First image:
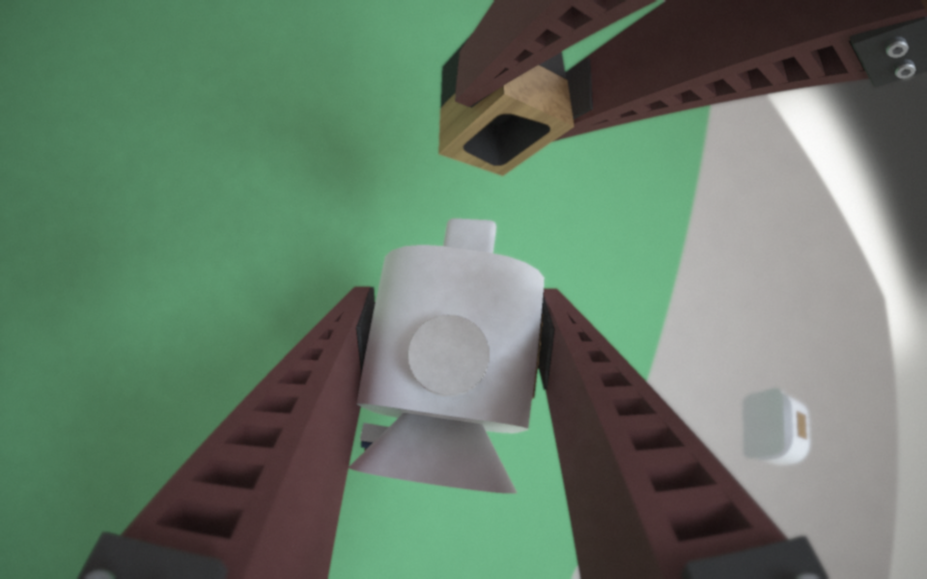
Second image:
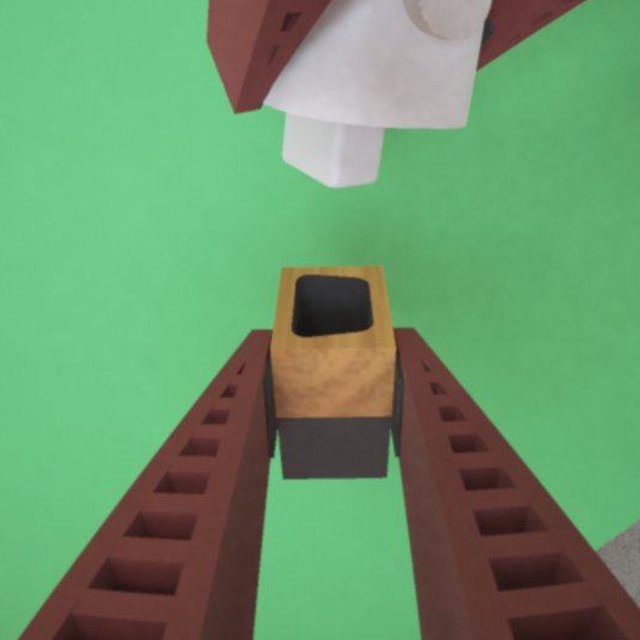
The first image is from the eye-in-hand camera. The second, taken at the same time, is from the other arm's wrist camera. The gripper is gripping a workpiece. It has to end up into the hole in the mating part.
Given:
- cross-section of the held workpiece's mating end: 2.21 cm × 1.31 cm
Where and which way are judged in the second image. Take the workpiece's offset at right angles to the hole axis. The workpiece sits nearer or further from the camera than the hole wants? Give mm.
Further, 16.9 mm.
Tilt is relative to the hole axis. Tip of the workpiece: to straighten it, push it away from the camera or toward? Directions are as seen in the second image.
Away
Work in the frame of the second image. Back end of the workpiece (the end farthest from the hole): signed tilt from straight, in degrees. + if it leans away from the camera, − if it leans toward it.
3°
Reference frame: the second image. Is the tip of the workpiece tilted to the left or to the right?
The tip is tilted to the left.
